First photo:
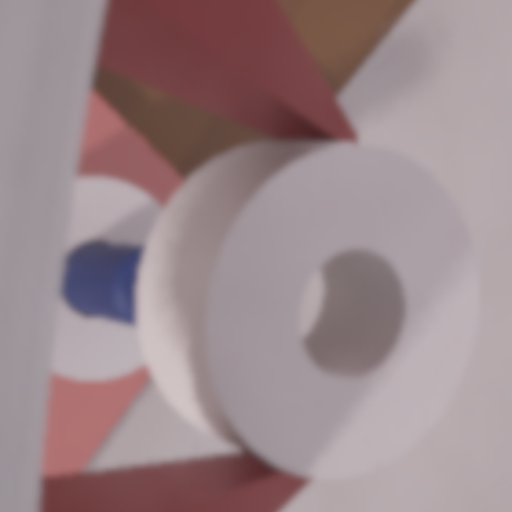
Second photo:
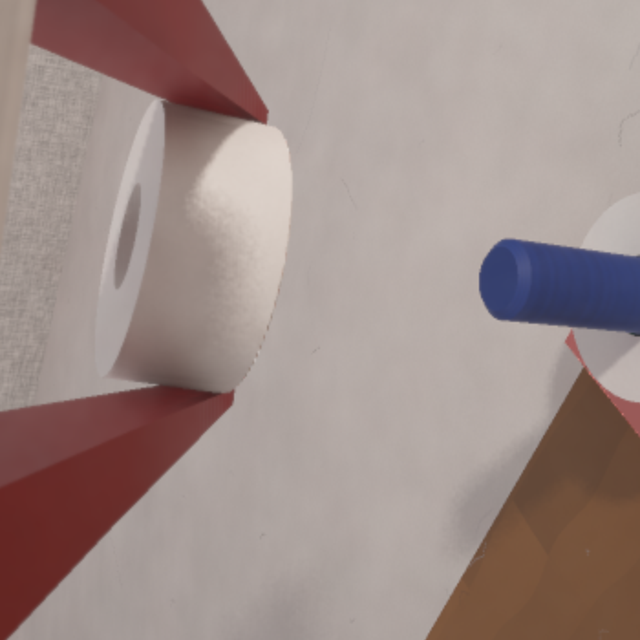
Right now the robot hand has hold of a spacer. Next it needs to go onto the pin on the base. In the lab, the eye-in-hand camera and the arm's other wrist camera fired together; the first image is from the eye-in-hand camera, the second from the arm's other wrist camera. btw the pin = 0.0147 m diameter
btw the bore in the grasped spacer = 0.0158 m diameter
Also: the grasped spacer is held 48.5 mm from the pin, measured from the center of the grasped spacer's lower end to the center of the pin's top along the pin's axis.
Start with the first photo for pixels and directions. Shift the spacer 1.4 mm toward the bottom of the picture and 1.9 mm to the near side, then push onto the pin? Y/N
No. That move goes the wrong way. Swing the spacer's tail end 4° toward the top of the picture and 6° to the near side, pivoting on its leading end. Move the spacer 1.4 mm toward the bottom of the picture and 1.9 mm to the far side. Then slide it straight on.
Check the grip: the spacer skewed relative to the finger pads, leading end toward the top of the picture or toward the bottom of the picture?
Up
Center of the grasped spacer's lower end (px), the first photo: (274, 294)
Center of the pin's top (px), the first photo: (155, 288)
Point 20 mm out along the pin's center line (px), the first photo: (201, 294)
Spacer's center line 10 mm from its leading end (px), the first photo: (316, 305)
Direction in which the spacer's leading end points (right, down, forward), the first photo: [-0.66, -0.10, 0.75]
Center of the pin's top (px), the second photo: (497, 278)
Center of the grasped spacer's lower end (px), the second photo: (245, 257)
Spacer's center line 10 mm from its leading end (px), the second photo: (181, 246)
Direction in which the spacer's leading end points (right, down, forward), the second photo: [0.91, 0.20, 0.35]
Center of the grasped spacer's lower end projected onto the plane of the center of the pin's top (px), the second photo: (503, 287)
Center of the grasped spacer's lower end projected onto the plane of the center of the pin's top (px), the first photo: (146, 278)
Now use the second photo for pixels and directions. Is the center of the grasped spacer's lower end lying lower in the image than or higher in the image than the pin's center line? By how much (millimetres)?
1.4 mm lower
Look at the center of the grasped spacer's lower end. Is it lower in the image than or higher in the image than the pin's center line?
Lower
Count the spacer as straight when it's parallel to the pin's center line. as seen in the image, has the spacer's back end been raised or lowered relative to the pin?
it's been raised.
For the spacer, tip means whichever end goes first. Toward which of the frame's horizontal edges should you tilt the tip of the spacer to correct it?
Toward the top edge
